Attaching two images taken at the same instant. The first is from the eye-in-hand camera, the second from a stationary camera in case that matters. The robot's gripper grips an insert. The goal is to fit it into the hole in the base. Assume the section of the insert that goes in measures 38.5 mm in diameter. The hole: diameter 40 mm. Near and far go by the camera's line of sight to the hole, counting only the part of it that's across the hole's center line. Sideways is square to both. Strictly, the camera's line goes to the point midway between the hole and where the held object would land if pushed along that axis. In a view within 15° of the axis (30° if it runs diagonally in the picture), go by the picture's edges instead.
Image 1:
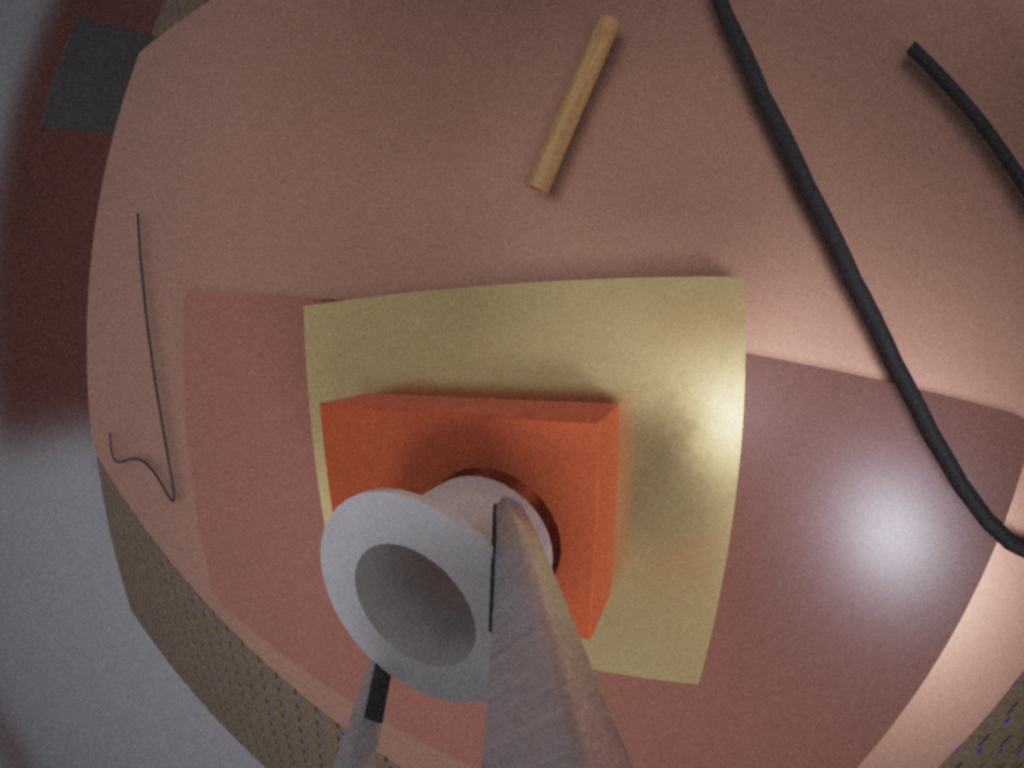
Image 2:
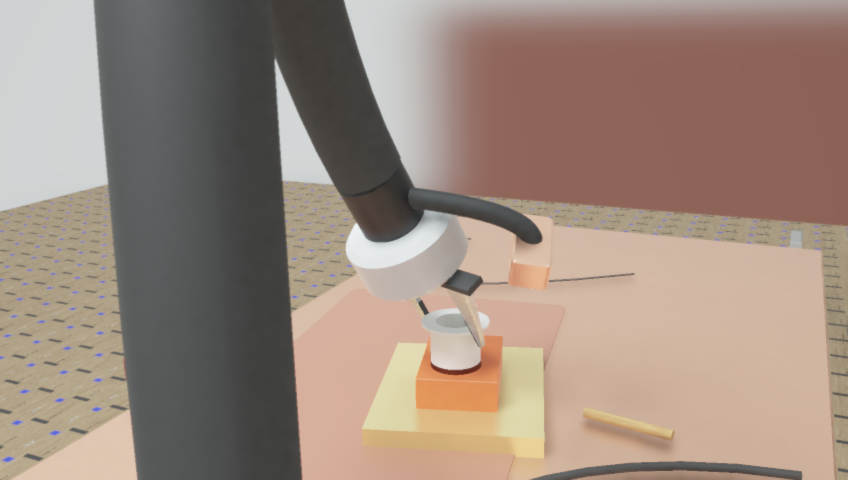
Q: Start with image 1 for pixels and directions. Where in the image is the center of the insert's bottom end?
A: (482, 545)
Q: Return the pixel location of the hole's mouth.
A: (489, 538)
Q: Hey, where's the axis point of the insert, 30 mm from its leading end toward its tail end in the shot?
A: (416, 604)
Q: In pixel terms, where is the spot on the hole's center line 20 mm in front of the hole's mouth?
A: (451, 572)
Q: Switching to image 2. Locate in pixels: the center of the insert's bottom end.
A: (455, 359)
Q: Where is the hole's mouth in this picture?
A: (456, 364)
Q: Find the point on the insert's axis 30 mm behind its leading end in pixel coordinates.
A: (455, 323)
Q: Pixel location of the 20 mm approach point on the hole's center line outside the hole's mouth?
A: (455, 340)
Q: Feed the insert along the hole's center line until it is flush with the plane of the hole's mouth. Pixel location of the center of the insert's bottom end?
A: (455, 364)
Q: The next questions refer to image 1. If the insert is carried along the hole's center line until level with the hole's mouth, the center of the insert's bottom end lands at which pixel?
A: (489, 539)
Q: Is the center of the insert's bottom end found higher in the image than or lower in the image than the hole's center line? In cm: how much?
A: lower, 0.01 cm
